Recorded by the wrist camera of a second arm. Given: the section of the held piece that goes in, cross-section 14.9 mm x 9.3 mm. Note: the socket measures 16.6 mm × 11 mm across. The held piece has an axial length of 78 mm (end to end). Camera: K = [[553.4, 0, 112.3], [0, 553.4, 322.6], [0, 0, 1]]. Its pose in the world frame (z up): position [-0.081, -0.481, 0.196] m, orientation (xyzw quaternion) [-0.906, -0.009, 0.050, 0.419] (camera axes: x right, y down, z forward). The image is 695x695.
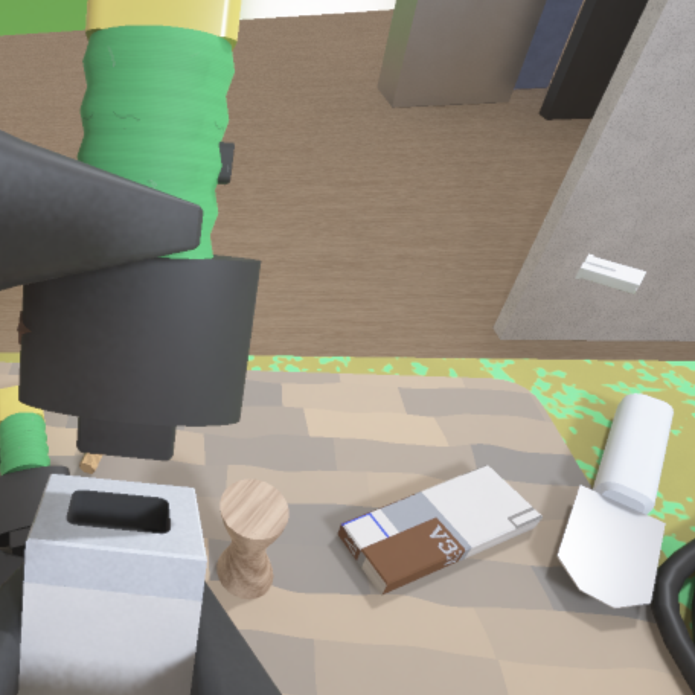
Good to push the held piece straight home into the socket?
Yes. It's lined up and straight, so push it straight in.

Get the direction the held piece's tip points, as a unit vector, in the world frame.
[-0.12, -0.48, -0.87]

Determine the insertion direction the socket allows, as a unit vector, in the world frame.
[-0.12, -0.48, -0.87]

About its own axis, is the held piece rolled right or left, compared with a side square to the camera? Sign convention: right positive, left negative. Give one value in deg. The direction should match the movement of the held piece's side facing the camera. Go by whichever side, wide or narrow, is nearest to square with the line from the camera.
0

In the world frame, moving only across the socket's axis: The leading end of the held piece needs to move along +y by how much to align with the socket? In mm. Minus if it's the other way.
0

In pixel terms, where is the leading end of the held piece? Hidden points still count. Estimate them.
(125, 444)

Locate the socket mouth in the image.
(119, 510)

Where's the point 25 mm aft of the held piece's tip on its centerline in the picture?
(138, 290)

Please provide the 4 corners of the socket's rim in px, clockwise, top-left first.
(73, 488), (168, 498), (171, 535), (64, 524)

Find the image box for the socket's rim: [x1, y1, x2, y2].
[64, 488, 171, 535]

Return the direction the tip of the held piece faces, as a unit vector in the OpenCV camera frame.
[-0.08, 0.97, 0.21]

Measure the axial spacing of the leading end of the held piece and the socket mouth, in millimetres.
12

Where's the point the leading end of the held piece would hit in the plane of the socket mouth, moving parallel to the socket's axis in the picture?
(119, 510)

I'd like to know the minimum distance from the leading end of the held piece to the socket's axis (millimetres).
0
